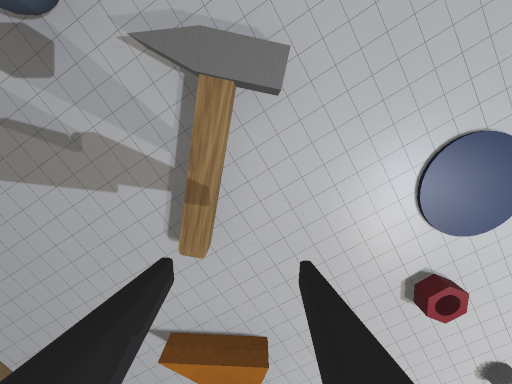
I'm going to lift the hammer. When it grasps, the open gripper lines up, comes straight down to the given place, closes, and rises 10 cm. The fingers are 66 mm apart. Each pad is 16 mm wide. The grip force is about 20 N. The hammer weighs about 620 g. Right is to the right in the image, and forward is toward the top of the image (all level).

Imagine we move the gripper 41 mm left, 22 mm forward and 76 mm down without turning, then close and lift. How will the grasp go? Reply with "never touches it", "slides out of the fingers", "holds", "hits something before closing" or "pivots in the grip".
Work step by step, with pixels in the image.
Open fingertips: (155, 191) and (235, 193)
Their height above the table: 27 mm
Way in: clear.
Between the pads: nothing. They close 5 mm short of it.
Answer: never touches it

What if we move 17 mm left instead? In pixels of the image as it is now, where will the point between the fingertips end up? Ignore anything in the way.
(204, 270)

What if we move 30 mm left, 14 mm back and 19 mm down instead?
(192, 270)

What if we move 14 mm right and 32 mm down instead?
(262, 241)

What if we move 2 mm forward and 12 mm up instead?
(233, 281)
